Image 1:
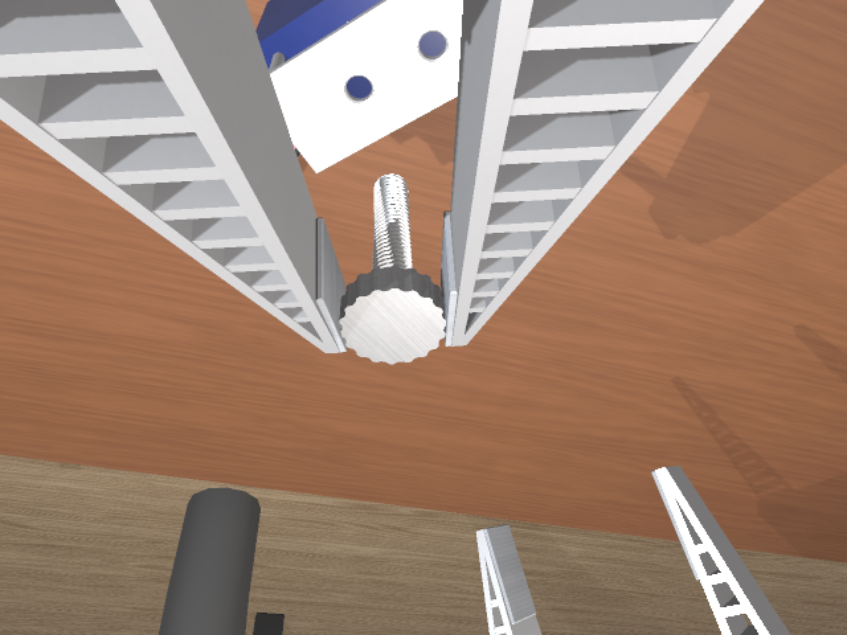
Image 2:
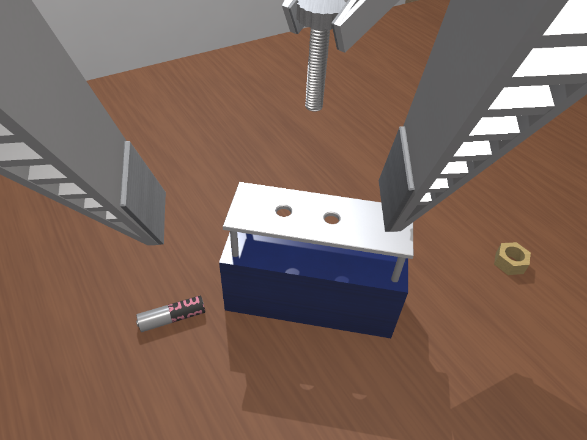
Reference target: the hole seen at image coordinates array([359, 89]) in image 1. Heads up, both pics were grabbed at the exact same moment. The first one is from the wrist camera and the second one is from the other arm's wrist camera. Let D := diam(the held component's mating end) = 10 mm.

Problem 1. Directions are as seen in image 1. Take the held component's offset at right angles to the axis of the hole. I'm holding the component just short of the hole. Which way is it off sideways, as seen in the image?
Right.

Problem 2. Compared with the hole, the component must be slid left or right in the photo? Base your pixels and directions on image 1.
Left

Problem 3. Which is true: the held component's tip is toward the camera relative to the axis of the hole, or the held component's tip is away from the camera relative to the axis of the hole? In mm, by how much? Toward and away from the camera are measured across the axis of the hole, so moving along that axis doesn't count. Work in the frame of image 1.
9 mm toward

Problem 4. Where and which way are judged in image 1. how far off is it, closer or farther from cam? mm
closer, 9 mm
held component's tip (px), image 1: [390, 187]
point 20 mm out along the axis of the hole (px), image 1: [357, 113]
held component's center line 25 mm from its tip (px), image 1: [391, 240]
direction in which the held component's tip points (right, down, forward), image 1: [-0.05, -0.70, 0.71]
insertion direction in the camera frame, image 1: [-0.05, -0.70, 0.71]
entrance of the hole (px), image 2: [283, 210]
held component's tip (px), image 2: [313, 106]
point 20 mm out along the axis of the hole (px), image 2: [284, 189]
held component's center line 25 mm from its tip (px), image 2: [317, 65]
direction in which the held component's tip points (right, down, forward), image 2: [-0.04, 0.69, 0.72]
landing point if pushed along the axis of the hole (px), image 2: [305, 212]
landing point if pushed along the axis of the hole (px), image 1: [388, 68]
